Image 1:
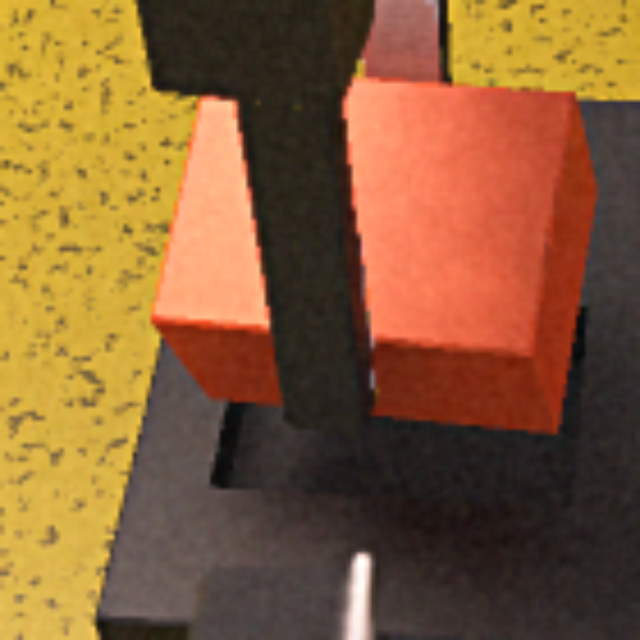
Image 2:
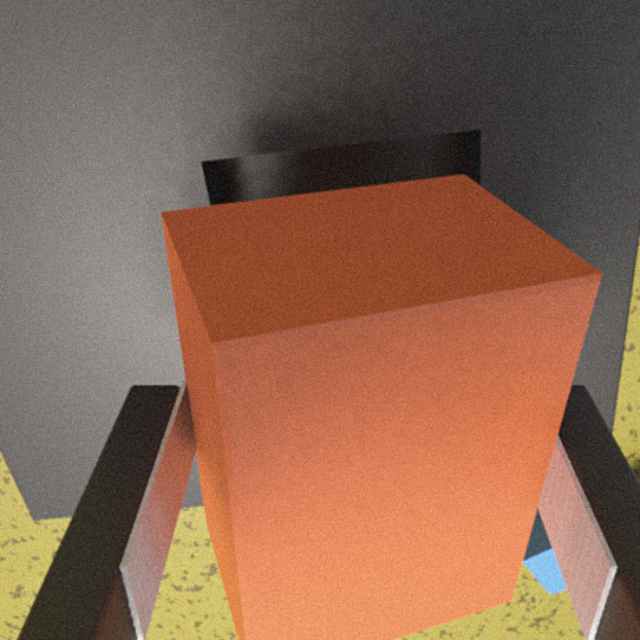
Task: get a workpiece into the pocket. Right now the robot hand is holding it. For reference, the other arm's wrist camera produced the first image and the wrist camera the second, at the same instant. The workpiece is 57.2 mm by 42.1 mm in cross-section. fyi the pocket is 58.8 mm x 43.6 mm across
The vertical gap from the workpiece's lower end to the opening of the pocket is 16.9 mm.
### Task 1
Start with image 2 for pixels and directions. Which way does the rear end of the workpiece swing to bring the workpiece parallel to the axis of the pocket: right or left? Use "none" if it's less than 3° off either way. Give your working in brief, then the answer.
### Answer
Leading end at x=320, y=365
30 mm back along its center line: x=398, y=498
If it were straight, that would be at x=316, y=495
The difference has a component of 82.1 px right
At about 8.15 px/mm, that's 82.1 / 8.15 = 10.1 mm
Its rear end leans asin(10.1 / 30) = 20° that way, so its leading end points left
=> left
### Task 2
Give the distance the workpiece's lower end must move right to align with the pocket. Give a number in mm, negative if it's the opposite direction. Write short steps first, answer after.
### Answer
Leading end at x=320, y=365, pocket at x=356, y=313
Gap along the axis ≈ 16.9 mm
Pushed straight in, it lands at x=321, y=316
Its miss has a component of 34.7 px left
Scale that way ≈ 5.62 px/mm
Offset = 34.7 / 5.62 = 6.2 mm
=> 6.2
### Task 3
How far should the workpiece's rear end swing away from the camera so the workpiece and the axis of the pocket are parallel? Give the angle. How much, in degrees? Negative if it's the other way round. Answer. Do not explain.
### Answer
-5
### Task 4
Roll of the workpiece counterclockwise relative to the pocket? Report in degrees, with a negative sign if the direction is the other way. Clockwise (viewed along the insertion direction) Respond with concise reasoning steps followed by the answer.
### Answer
Across its leading end, its midline runs from x=191, y=391 to x=436, y=342
Matched to the pocket, that would run from x=193, y=402 to x=437, y=331
So it's rolled about 6° clockwise
=> -6
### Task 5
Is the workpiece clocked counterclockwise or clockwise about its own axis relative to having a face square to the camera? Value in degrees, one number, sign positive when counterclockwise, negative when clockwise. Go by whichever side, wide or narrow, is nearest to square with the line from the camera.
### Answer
-24
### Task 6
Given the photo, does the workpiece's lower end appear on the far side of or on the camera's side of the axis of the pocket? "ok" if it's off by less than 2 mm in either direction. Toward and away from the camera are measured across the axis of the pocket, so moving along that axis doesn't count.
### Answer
ok
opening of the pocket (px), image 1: x=404, y=393
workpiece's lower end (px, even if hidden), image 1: x=404, y=296
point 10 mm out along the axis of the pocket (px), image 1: x=400, y=353
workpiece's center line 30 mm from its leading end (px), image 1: x=364, y=211
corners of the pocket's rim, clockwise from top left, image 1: x=249, y=290, x=587, y=305, x=572, y=506, x=208, y=487
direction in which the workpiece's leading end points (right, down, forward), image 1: [0.16, 0.30, 0.94]
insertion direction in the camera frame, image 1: [0.03, 0.59, 0.81]
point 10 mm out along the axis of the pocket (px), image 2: x=358, y=341
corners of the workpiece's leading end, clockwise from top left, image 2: x=166, y=214, x=457, y=177, x=421, y=465, x=209, y=518
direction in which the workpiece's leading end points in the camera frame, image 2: [-0.34, -0.57, 0.75]
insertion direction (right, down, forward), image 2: [0.00, -0.54, 0.84]
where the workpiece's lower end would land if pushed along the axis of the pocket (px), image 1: x=409, y=366
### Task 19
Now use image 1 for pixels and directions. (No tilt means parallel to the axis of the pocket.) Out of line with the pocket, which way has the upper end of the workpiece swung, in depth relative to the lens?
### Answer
Toward the lens
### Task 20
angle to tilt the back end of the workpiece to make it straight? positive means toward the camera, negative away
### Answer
-18°
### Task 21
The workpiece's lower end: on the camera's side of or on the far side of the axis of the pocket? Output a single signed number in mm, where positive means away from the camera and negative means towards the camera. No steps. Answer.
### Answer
6.0
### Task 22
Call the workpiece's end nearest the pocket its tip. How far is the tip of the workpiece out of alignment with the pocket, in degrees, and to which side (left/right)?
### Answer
9 degrees, right
